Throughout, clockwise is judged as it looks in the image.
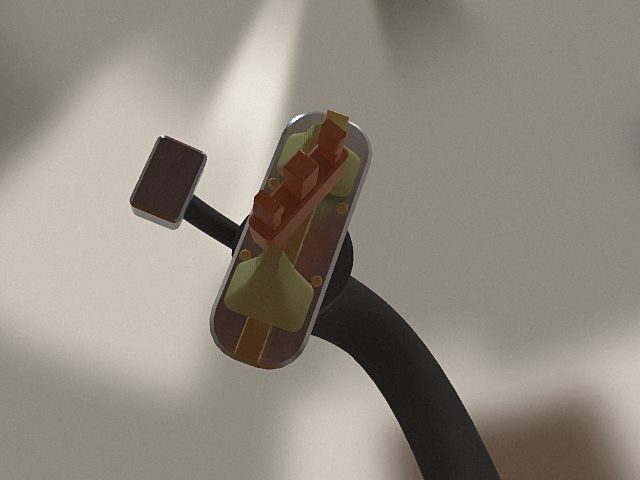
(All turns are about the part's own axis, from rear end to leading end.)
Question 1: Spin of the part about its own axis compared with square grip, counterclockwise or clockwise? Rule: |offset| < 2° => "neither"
clockwise

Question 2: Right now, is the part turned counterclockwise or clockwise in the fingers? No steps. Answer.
clockwise
